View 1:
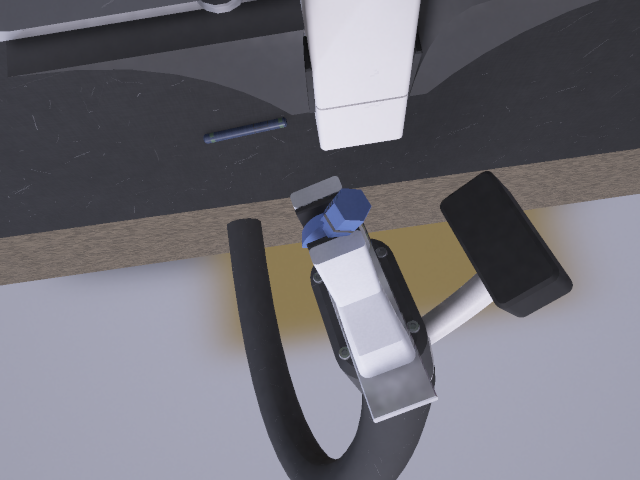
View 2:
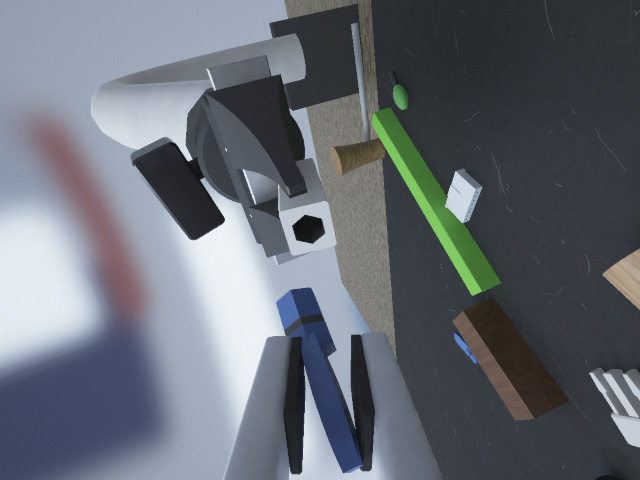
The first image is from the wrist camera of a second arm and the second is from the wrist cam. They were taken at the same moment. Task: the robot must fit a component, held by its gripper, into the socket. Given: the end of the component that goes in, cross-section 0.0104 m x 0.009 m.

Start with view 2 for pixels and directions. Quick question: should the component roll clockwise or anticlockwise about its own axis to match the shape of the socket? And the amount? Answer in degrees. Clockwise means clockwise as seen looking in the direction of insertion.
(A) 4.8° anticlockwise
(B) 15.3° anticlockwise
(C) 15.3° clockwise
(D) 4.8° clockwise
D
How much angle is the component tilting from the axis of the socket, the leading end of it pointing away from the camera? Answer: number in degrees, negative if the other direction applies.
-17.0
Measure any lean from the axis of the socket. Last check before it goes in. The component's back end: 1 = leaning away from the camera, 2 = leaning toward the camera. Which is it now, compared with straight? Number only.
1
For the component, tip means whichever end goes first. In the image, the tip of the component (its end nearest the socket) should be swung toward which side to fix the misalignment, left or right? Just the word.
right
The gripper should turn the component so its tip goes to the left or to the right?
So the tip goes to the right.
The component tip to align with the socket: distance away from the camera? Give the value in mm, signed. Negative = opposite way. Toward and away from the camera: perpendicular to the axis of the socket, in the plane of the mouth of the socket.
-2.6
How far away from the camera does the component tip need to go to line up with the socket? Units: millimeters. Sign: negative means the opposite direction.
-2.6
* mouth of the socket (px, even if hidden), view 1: (355, 114)
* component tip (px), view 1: (353, 204)
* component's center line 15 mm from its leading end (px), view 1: (335, 223)
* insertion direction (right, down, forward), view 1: [-0.07, -0.41, -0.91]
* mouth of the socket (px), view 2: (308, 229)
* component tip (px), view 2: (296, 298)
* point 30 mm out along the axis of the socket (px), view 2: (320, 293)
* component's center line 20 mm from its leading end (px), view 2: (324, 379)
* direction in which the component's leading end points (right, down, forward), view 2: [-0.35, -0.71, 0.61]
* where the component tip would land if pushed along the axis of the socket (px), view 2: (291, 239)
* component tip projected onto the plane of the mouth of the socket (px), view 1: (352, 140)
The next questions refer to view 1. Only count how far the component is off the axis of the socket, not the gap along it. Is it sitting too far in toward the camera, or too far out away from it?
Too far in toward the camera
